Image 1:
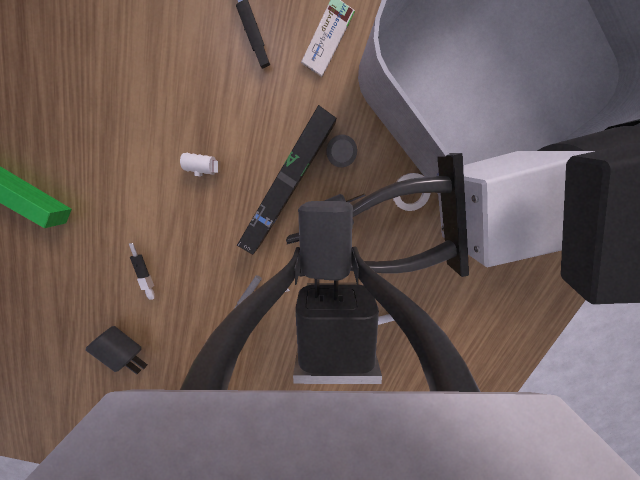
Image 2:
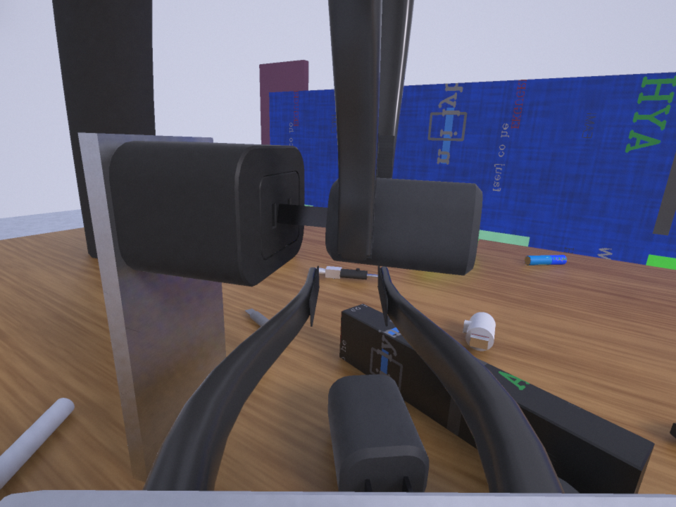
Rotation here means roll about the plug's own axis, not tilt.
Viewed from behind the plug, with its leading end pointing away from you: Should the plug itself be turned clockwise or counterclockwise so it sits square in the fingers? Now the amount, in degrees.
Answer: Counterclockwise, 13 degrees
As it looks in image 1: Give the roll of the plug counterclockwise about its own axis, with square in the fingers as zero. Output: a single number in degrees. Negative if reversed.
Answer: -13
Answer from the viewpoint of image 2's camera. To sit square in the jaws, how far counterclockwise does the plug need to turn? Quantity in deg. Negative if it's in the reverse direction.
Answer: 13
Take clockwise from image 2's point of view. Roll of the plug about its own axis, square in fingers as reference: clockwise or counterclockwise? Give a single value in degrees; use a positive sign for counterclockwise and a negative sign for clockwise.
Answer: -13
